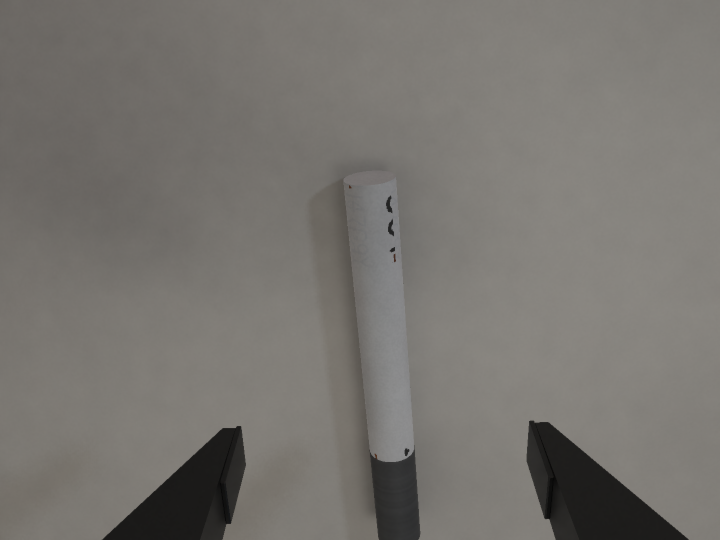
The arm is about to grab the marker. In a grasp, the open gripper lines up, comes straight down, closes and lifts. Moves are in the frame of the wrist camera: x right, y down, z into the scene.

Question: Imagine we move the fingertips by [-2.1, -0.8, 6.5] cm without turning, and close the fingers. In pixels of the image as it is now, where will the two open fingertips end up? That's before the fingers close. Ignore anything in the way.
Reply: [216, 376] and [424, 371]

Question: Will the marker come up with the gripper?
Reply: Yes

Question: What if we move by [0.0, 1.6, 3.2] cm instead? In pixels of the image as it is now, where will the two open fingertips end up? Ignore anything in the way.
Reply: [261, 472] and [502, 468]

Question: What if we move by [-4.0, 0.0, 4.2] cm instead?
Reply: [141, 412] and [370, 408]

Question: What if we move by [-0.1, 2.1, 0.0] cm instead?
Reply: [239, 527] and [523, 523]
